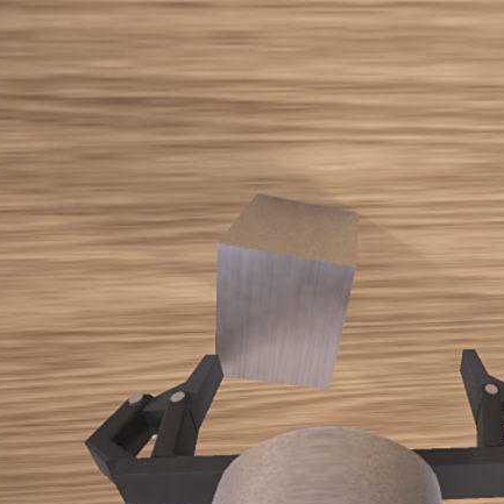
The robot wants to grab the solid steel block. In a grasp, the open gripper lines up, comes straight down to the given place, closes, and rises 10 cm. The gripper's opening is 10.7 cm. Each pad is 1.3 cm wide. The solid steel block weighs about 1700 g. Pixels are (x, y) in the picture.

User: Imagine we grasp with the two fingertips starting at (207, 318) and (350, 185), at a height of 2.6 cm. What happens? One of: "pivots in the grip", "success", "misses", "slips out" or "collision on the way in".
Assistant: slips out
